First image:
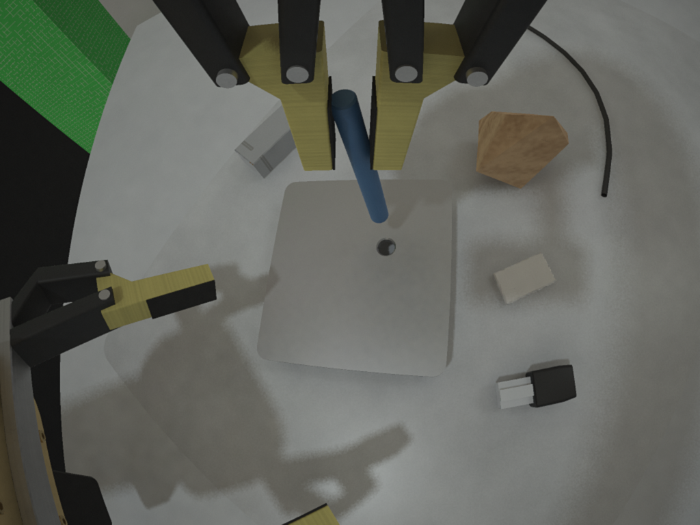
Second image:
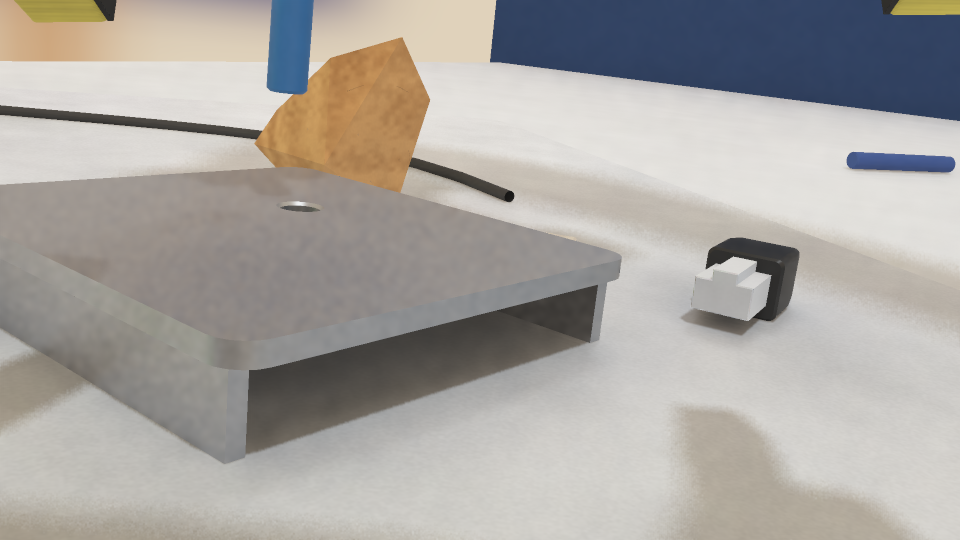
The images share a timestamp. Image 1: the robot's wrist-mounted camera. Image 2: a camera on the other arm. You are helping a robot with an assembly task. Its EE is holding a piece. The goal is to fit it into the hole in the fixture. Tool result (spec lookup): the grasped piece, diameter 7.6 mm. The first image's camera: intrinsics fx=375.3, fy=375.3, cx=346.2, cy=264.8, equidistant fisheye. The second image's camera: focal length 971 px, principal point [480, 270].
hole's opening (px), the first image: [386, 246]
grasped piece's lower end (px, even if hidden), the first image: [379, 215]
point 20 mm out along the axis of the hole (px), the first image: [379, 228]
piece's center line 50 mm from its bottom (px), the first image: [356, 141]
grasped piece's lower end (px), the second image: [286, 92]
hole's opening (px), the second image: [300, 206]
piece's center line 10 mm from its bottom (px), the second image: [290, 38]
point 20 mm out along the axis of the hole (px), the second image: [306, 101]
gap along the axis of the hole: 21 mm
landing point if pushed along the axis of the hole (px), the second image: [281, 201]
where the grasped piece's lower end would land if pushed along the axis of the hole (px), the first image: [386, 235]
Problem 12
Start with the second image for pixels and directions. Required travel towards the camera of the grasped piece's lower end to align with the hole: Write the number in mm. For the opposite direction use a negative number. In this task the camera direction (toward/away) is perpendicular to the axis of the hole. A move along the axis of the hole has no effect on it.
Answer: +4
